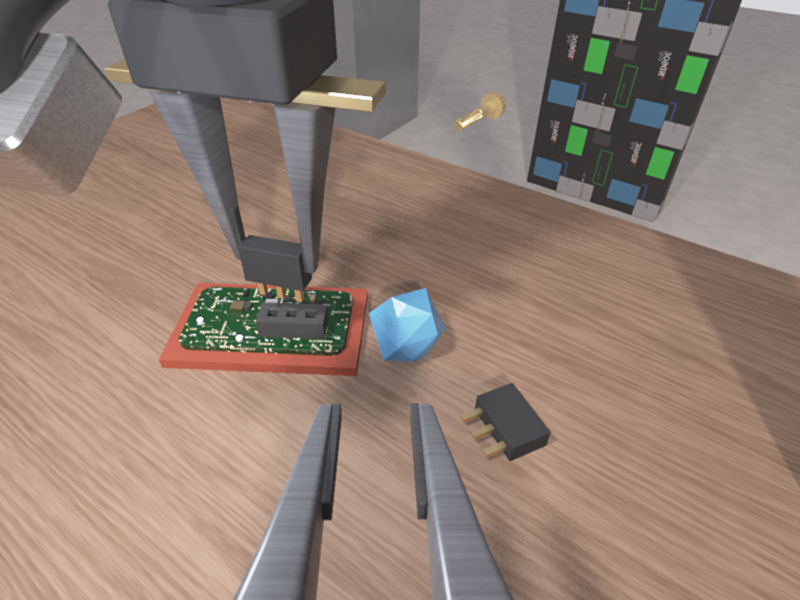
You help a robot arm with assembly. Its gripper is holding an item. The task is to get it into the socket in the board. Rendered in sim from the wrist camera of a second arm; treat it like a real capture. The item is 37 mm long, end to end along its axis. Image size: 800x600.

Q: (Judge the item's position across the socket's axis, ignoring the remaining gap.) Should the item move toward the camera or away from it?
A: away
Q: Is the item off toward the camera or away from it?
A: toward
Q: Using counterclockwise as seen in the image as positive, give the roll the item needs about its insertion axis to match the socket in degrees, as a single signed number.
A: 13
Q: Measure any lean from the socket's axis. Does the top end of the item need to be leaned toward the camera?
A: Yes
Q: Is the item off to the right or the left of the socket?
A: It's off to the left.
